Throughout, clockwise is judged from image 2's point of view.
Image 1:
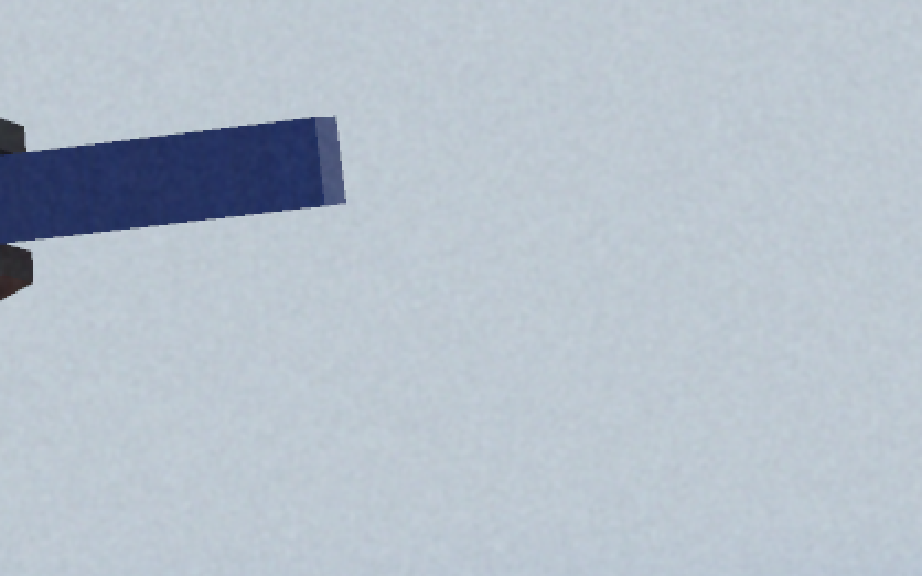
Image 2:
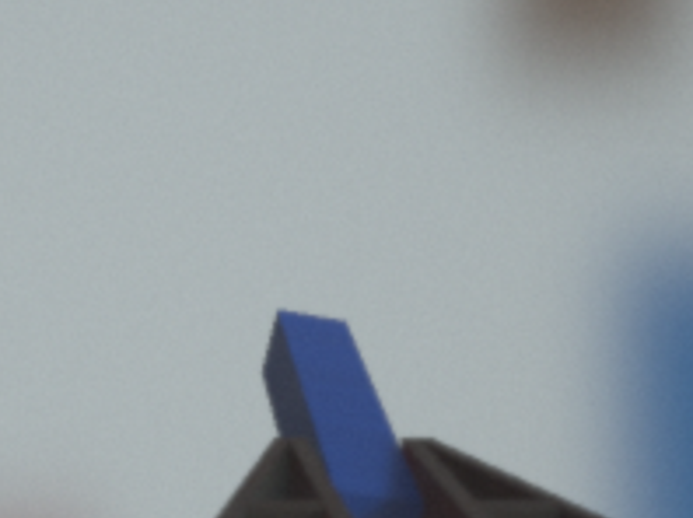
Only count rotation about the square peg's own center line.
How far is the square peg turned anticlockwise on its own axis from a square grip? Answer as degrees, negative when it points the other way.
-10.4
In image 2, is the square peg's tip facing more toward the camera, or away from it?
Away
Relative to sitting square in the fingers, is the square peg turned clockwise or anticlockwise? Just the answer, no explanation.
Clockwise
